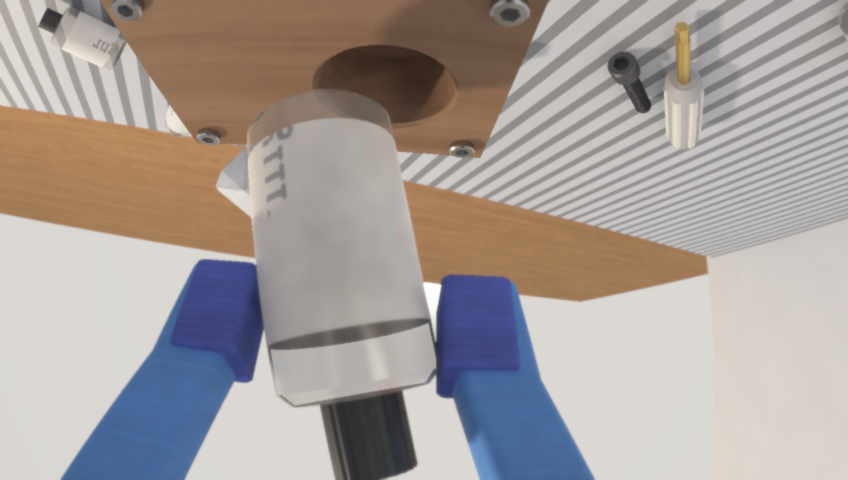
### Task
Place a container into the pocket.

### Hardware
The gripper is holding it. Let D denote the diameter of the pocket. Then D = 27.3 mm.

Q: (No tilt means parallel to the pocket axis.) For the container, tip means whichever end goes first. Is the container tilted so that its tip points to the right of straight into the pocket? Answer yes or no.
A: no
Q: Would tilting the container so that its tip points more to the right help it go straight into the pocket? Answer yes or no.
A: yes
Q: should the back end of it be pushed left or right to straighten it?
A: left
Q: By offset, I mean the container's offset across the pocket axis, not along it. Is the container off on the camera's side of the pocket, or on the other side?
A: the camera's side
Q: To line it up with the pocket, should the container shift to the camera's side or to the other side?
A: the other side
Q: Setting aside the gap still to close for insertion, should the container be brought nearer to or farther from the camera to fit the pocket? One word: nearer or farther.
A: farther
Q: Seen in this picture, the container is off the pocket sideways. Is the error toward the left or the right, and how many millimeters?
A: Toward the left, 11.7 mm
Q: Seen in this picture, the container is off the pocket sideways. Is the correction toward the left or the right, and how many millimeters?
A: Toward the right, 11.7 mm
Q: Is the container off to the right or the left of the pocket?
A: It's off to the left.
